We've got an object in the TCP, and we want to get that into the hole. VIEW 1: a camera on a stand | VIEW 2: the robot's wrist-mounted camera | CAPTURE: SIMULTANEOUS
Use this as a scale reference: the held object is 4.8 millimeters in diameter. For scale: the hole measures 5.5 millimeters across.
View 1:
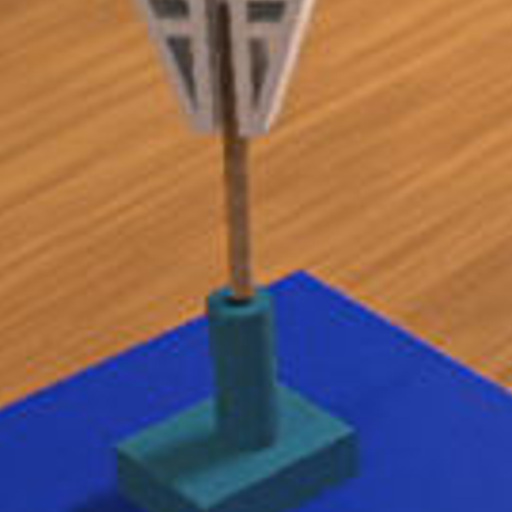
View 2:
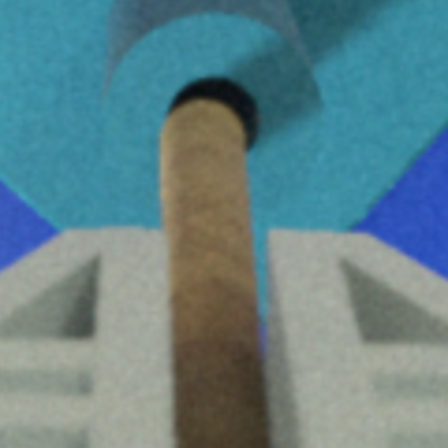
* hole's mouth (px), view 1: x=238, y=299
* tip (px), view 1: x=242, y=296
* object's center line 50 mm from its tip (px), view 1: x=232, y=52
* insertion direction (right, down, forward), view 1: [0.01, 0.88, 0.48]
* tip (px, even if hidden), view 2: x=202, y=136
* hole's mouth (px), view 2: x=213, y=122
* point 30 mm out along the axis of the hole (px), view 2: x=230, y=233
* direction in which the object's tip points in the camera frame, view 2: [0.00, -0.24, 0.97]
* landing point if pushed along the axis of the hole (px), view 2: x=202, y=135
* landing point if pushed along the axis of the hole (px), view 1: x=242, y=297
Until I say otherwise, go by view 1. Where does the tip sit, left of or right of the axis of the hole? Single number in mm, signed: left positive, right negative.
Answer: -1
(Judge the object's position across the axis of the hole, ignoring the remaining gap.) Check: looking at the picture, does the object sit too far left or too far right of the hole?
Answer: Too far right
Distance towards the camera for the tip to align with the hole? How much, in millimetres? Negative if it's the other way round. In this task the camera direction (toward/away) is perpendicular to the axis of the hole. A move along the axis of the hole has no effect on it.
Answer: +1
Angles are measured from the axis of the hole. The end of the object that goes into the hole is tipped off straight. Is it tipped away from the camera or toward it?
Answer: toward
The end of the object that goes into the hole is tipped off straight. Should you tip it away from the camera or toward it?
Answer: away
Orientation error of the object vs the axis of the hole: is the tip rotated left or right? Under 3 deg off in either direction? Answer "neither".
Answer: neither
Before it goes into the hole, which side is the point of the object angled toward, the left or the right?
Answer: It's angled toward the left.
